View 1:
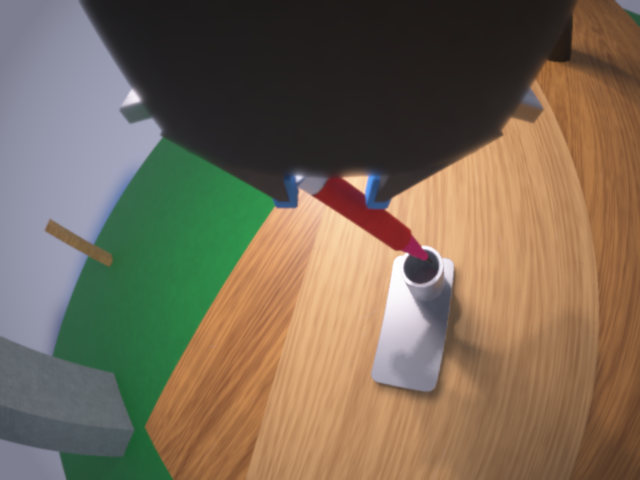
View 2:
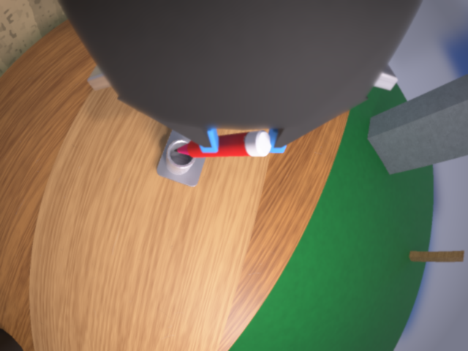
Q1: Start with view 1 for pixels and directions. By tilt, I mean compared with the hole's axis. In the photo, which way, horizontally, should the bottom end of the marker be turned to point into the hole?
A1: Left
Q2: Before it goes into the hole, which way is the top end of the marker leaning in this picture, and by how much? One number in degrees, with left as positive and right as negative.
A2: 25.6°
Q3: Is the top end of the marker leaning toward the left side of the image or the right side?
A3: Left side
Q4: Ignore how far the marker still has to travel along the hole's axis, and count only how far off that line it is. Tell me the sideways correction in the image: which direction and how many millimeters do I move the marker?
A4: Left, 6.6 mm
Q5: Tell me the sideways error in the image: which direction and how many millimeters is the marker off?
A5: Right, 6.6 mm
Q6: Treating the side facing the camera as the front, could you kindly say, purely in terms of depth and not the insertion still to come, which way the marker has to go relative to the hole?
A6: Toward the back
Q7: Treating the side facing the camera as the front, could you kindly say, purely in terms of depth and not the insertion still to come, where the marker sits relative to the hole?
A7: In front of it
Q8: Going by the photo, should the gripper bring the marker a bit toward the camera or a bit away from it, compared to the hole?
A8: A bit away from the camera, 0.9 mm.
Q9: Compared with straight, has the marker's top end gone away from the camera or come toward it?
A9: Away
